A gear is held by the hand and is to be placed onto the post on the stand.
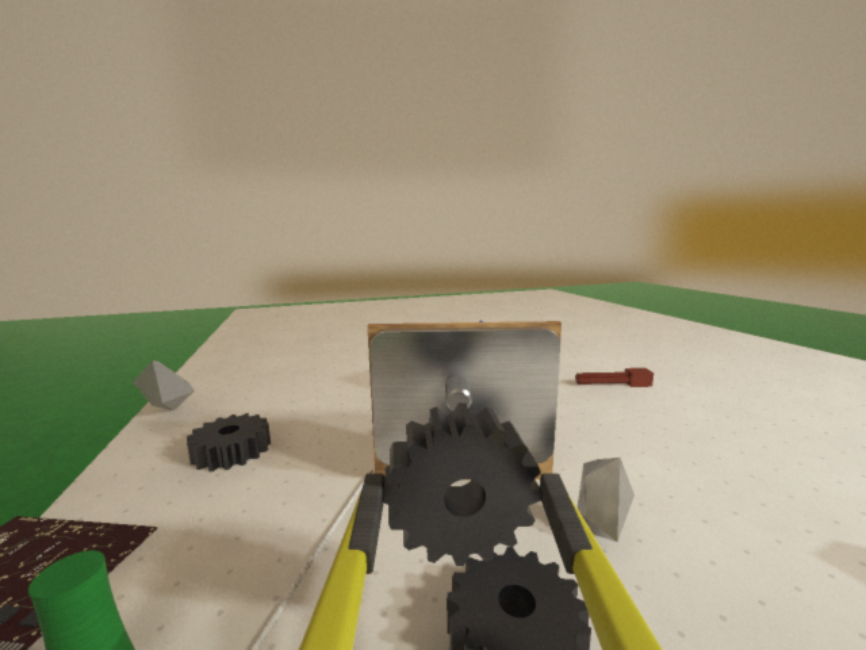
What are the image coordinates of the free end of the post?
[459, 401]
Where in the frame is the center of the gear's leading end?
[457, 469]
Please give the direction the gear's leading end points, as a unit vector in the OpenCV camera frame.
[-0.09, -0.22, 0.97]
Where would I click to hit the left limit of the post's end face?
[448, 402]
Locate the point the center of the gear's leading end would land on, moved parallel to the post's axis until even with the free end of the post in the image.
[450, 399]
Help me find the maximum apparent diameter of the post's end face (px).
21 px
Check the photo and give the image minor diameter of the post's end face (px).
19 px
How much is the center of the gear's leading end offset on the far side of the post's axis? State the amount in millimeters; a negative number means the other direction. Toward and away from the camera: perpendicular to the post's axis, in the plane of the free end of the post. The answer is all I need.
-2
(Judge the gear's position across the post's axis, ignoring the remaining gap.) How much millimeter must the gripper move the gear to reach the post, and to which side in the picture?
4 mm to the right
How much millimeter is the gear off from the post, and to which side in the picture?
4 mm to the left
